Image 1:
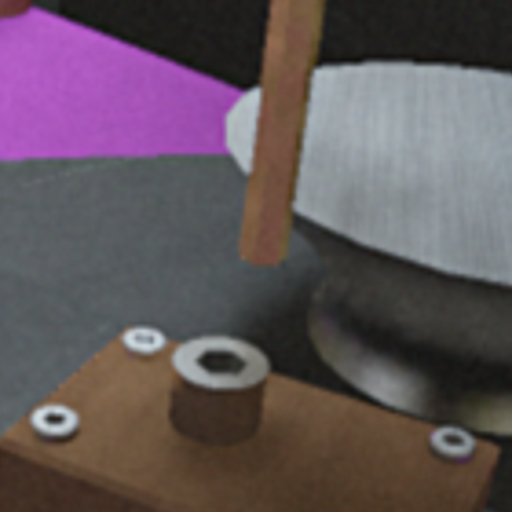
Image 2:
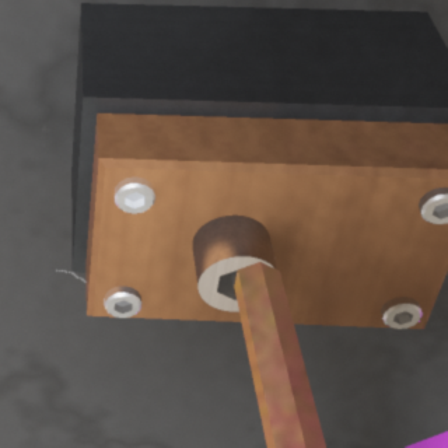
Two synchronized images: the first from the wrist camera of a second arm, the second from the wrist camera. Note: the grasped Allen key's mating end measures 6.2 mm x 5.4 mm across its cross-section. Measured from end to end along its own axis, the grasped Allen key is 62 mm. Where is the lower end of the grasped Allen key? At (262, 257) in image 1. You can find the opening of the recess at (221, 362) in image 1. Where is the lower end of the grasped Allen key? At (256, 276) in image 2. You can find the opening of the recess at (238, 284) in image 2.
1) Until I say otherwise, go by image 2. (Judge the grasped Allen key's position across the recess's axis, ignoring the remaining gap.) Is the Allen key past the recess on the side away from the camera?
No
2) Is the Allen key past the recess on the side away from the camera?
No
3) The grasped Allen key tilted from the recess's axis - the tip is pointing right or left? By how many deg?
1° left
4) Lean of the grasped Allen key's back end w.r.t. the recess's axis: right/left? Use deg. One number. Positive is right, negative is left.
1
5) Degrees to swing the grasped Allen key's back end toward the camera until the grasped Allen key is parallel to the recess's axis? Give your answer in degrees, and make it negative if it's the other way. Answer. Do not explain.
-3
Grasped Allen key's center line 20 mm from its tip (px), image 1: (283, 107)
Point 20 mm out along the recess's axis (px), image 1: (238, 214)
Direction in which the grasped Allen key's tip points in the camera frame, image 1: [-0.10, 0.91, 0.41]
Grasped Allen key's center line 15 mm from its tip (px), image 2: (277, 367)
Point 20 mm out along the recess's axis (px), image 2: (260, 400)
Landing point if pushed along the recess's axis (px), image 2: (245, 226)
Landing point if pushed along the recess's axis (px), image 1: (254, 321)
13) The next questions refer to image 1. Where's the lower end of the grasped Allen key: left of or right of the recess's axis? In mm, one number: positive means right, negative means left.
3.5
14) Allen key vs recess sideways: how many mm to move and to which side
3.5 mm, left
